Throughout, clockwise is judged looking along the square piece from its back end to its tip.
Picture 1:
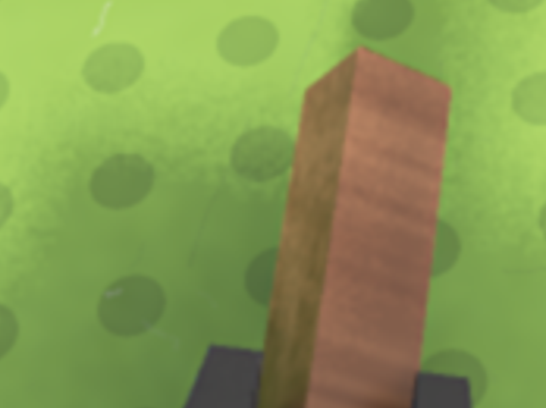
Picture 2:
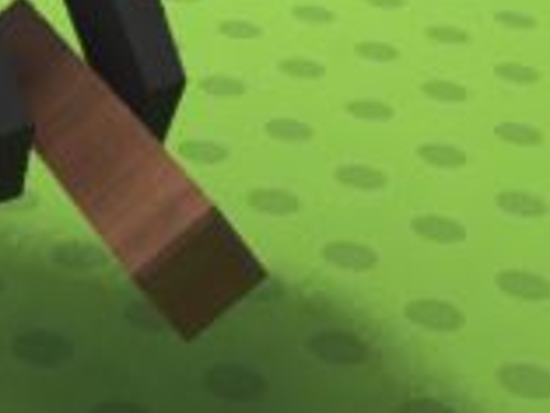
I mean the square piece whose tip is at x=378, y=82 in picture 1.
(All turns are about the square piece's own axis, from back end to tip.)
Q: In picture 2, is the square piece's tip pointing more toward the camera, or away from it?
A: toward
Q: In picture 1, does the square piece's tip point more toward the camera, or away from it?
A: away
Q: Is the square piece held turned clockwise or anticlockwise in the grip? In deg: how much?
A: 27° clockwise
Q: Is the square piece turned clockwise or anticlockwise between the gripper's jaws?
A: clockwise
